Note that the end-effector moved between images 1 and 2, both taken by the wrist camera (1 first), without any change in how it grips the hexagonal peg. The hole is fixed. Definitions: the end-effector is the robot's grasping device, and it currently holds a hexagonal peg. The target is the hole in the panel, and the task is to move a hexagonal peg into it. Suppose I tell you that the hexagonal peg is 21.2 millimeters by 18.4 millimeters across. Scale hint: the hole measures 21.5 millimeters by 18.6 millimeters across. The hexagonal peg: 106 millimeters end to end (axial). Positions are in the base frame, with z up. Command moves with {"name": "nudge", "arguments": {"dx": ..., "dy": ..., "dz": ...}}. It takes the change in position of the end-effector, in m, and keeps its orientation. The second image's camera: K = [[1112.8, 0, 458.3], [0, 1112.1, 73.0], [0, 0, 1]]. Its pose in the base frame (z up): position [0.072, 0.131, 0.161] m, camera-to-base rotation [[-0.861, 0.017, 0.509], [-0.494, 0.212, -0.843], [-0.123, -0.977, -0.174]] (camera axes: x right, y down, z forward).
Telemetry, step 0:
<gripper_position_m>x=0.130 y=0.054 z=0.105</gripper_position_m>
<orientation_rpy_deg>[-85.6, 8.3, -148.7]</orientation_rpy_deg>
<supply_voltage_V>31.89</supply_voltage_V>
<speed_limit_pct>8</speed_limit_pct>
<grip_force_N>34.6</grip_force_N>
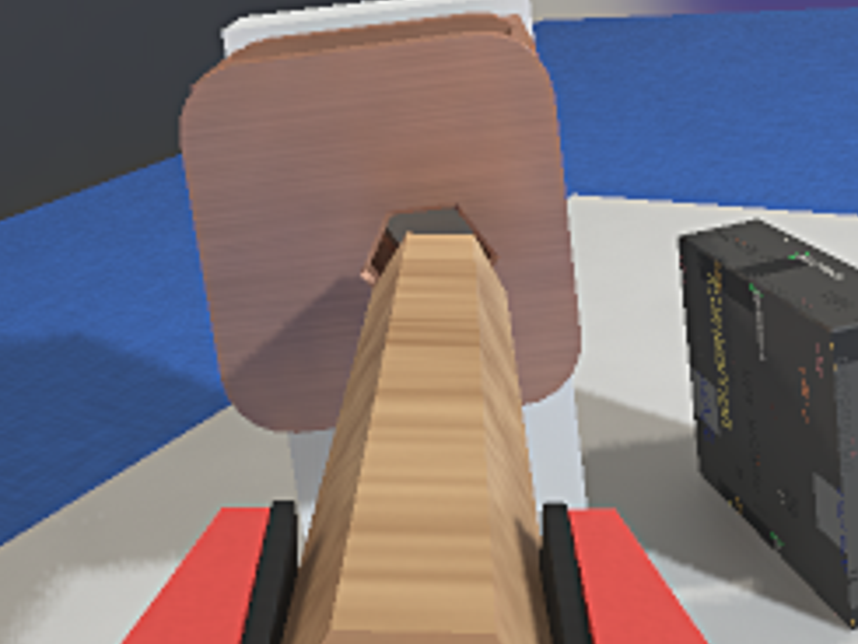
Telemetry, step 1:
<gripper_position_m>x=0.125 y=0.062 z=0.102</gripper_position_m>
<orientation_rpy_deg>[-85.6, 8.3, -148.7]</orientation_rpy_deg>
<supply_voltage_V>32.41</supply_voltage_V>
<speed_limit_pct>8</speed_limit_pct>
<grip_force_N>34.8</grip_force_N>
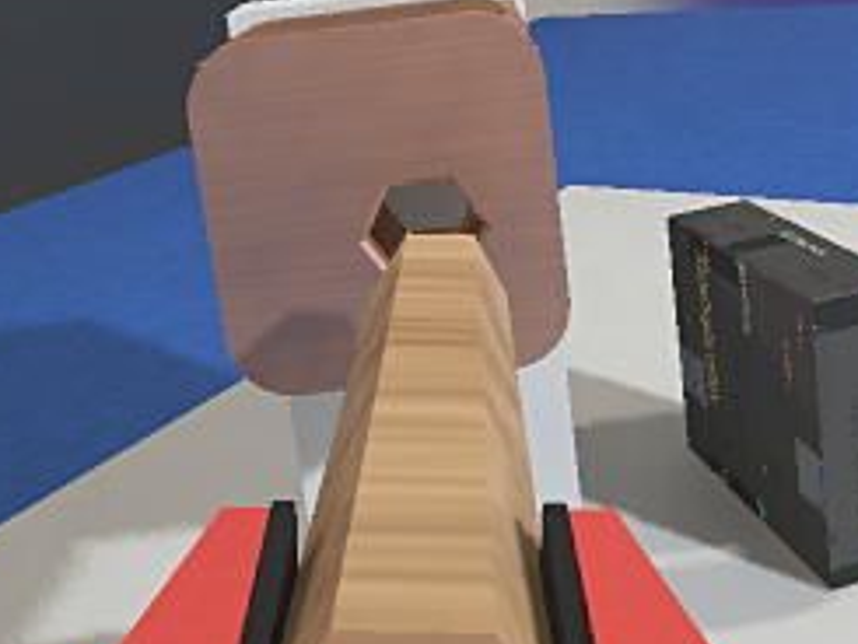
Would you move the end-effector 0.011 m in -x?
{"name": "nudge", "arguments": {"dx": -0.011, "dy": 0.000, "dz": 0.000}}
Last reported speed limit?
8%
